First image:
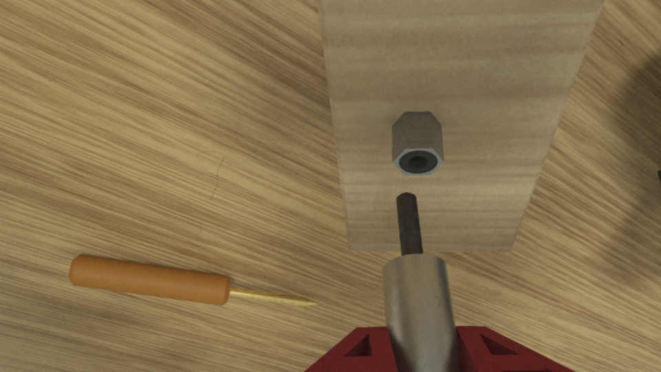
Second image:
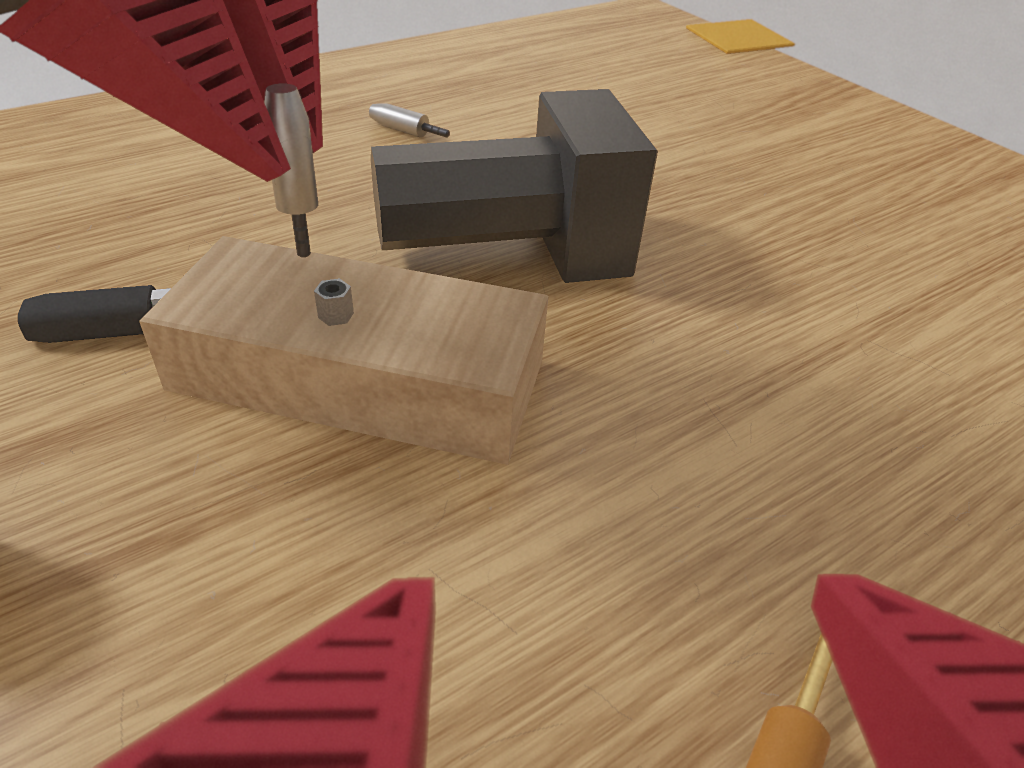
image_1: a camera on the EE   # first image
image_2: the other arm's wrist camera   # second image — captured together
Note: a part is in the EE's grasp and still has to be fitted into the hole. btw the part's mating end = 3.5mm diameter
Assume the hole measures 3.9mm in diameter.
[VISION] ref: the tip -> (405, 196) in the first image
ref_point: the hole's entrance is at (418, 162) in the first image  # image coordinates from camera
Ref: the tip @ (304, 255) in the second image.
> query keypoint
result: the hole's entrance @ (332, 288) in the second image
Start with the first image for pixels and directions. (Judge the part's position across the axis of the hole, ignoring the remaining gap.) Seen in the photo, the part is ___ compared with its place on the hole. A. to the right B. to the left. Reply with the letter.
B

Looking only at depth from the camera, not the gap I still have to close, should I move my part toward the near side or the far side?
Toward the far side.

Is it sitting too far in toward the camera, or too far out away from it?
Too far in toward the camera

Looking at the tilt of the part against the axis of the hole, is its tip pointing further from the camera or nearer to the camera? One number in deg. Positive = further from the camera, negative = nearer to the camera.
1

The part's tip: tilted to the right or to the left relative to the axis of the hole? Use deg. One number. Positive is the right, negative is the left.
-4

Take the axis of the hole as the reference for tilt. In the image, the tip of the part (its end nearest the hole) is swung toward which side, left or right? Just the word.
left
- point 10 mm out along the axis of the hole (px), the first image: (420, 206)
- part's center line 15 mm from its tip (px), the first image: (414, 275)
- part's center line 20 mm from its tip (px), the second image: (294, 182)
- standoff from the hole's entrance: 11.2 mm
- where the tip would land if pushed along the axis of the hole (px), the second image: (309, 290)
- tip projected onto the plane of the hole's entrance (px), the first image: (404, 145)

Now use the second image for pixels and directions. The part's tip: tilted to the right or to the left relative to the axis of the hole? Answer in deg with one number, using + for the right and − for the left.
-1
